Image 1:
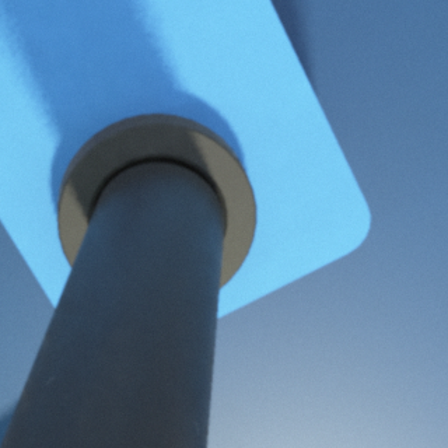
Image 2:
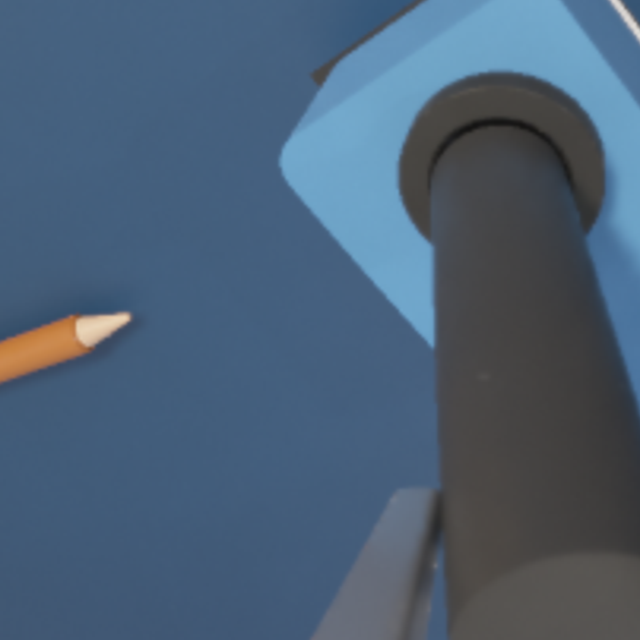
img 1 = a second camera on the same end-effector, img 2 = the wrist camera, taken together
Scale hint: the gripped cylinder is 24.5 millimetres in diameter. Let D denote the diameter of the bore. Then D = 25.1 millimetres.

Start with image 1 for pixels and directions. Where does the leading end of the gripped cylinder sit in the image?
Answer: [159, 224]
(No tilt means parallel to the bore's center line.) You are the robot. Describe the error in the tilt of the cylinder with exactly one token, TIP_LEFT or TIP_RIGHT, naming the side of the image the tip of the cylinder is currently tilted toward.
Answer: TIP_RIGHT
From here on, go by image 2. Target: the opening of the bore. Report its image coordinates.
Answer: [500, 183]
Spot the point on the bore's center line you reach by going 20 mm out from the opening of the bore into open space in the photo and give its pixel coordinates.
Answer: [490, 237]
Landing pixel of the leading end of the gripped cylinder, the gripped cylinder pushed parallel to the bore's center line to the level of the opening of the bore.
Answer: [499, 184]
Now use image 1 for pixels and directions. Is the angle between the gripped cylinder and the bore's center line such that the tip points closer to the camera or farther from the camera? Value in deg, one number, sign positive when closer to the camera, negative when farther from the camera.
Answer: 0
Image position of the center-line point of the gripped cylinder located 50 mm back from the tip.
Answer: [129, 351]
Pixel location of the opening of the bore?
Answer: [157, 221]
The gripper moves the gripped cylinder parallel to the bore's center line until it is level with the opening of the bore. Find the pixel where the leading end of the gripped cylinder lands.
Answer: [158, 221]
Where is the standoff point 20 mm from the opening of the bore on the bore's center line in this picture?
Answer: [165, 260]
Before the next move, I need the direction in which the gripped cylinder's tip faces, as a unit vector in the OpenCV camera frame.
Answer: [0.09, -0.38, 0.92]
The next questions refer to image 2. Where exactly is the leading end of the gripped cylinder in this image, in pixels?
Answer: [498, 189]
